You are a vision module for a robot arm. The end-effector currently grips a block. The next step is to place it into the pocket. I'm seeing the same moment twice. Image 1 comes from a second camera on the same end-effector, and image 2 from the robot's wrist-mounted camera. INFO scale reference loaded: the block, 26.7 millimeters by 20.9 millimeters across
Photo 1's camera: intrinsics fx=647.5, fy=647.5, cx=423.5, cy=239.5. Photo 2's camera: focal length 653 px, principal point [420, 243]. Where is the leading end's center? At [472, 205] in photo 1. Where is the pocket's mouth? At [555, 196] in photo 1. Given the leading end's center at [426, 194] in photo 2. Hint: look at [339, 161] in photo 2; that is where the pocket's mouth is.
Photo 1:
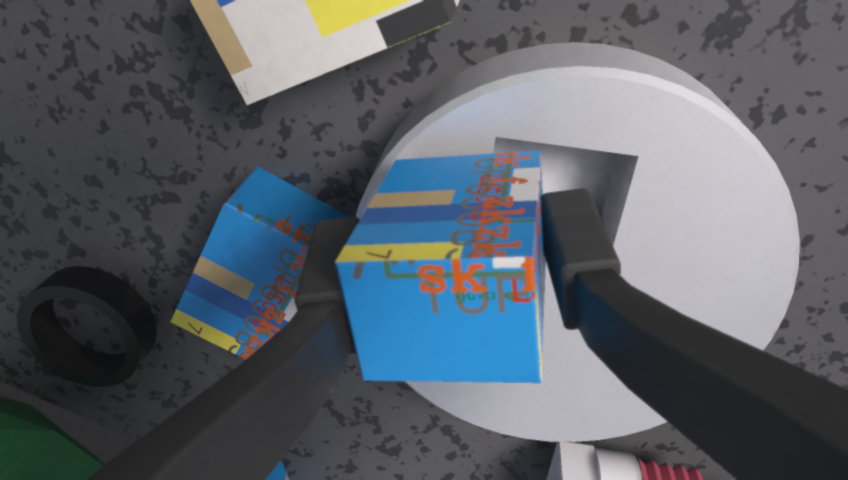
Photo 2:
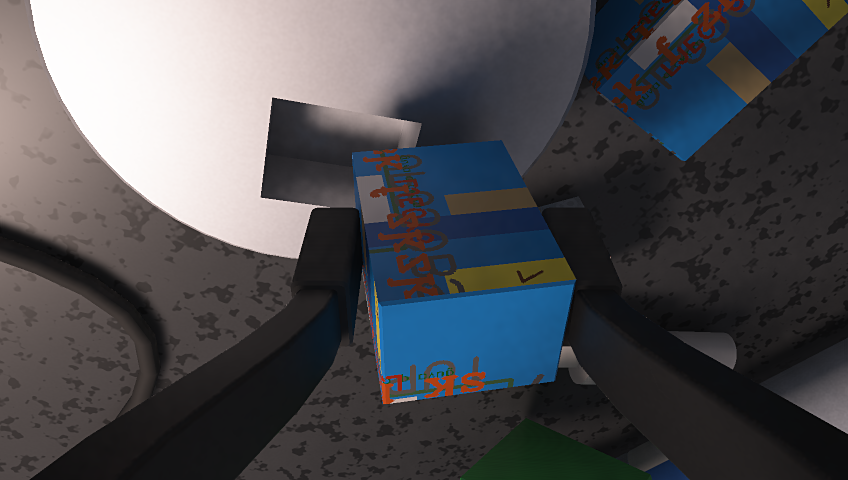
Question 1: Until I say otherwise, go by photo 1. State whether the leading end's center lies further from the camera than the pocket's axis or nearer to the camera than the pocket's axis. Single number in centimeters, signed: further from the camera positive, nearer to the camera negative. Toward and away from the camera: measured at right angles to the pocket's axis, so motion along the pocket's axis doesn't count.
-0.22
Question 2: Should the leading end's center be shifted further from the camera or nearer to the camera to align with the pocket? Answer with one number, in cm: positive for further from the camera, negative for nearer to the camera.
0.22
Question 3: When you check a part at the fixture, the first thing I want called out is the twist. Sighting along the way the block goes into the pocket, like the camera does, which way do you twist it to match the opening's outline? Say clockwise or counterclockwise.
clockwise
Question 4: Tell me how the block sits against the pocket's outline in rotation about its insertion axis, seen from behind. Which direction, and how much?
Counterclockwise, 14 degrees
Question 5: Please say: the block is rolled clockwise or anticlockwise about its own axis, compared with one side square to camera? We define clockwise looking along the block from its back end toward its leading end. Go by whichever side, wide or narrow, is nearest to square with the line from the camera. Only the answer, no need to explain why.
anticlockwise
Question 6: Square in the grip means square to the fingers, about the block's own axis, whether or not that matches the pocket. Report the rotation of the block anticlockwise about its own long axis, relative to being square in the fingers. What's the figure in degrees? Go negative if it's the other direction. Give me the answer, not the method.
0
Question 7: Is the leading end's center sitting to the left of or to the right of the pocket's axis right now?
left
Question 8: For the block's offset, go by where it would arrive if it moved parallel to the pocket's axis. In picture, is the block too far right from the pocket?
No
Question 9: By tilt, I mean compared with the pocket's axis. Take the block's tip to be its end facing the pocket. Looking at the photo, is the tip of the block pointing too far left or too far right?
It's pointing too far right.
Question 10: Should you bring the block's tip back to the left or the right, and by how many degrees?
The left, 4°
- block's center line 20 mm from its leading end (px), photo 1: [458, 258]
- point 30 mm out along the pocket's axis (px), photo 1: [566, 277]
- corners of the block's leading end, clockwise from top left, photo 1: [398, 160], [538, 152], [544, 249], [413, 253]
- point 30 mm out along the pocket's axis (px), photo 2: [340, 260]
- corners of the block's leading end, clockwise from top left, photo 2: [354, 153], [498, 141], [490, 229], [360, 243]
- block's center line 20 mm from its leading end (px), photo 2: [448, 262]
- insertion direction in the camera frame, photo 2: [-0.11, -0.61, 0.78]
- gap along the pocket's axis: 0.80 cm
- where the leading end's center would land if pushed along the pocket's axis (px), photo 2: [422, 171]
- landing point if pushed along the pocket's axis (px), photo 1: [474, 188]
